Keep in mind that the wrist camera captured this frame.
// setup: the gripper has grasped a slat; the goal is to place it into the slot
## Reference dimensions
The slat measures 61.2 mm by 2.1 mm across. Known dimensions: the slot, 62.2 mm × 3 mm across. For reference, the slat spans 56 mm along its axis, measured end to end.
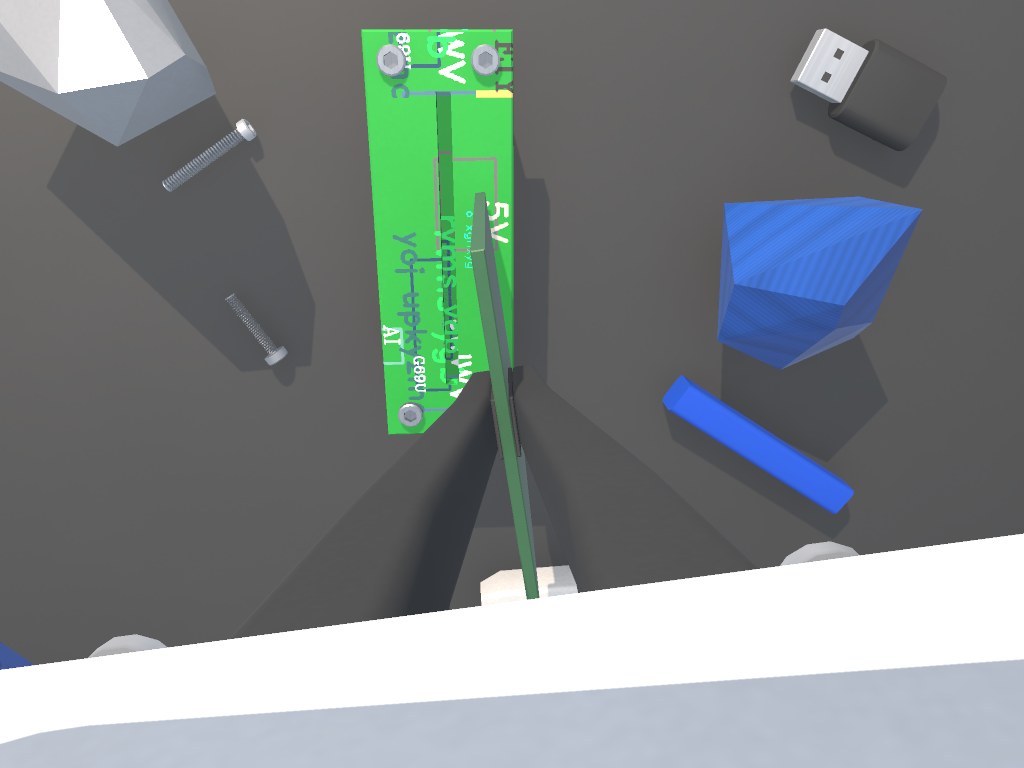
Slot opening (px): x=448, y=248
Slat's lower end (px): x=501, y=332
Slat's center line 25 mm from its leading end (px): x=504, y=374
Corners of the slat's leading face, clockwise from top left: x=475, y=195, x=485, y=194, x=524, y=452, x=515, y=453
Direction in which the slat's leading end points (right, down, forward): [-0.03, -0.38, 0.92]
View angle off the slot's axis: 10 deg
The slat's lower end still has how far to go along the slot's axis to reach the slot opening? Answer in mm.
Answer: Unclear when looking along the axis: about 0 to 13 mm. A side view would help.
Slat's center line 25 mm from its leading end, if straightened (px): x=507, y=371
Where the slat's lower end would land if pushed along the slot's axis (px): x=501, y=330
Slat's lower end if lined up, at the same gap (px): x=448, y=249
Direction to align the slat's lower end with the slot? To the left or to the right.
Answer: Left
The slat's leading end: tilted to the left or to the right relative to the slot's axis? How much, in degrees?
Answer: Right, 1 deg
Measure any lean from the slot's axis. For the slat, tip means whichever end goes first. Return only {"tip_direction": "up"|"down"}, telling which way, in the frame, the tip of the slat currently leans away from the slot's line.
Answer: {"tip_direction": "up"}
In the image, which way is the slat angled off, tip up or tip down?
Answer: Tip up
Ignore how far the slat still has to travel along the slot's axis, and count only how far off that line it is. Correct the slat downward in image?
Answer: No
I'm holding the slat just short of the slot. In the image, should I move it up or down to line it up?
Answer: up
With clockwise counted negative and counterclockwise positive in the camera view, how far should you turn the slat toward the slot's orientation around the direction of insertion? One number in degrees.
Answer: -8°
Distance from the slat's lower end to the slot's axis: 21.6 mm
